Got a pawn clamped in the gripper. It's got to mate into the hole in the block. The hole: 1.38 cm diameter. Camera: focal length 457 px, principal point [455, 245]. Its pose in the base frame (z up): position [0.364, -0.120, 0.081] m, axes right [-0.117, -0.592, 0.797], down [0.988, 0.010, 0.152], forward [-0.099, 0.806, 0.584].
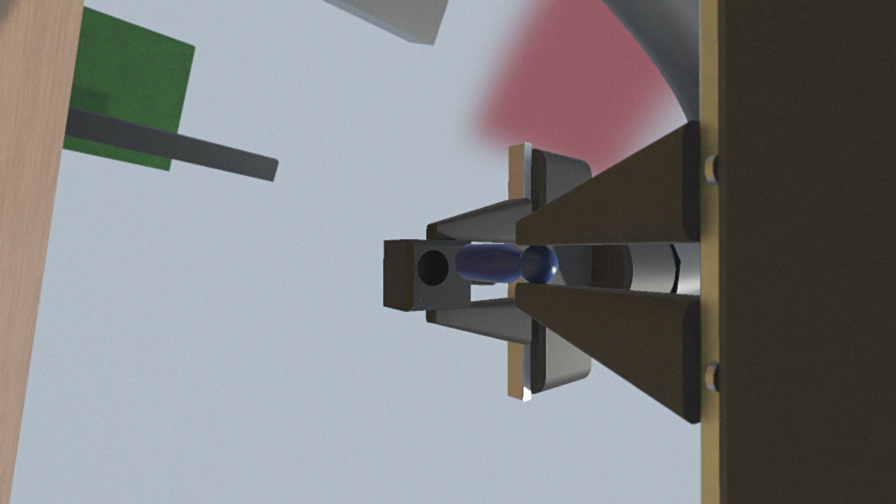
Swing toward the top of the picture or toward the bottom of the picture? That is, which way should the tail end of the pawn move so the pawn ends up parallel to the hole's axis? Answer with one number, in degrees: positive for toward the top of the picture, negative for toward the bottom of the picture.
0

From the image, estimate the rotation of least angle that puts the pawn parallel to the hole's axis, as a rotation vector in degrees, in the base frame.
[0, 0, 0]

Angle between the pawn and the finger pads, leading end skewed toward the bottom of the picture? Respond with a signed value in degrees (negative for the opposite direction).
0

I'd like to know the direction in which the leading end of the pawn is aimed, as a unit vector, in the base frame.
[-0.01, 1.00, 0.07]

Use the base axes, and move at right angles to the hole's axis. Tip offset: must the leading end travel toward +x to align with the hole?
Yes

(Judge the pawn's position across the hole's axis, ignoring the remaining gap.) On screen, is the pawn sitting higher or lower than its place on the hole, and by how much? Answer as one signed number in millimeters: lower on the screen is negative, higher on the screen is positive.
+2.7 mm

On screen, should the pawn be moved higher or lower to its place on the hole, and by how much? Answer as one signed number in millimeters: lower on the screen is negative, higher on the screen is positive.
-2.7 mm

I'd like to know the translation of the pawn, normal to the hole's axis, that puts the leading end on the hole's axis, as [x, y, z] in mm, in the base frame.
[2.7, 0.0, 0.3]
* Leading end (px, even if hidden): [469, 262]
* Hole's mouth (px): [433, 267]
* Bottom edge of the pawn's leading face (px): [468, 278]
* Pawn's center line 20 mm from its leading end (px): [506, 263]
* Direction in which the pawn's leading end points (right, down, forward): [-0.54, 0.01, 0.84]
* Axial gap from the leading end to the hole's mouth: 24.3 mm
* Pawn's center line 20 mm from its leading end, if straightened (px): [506, 263]
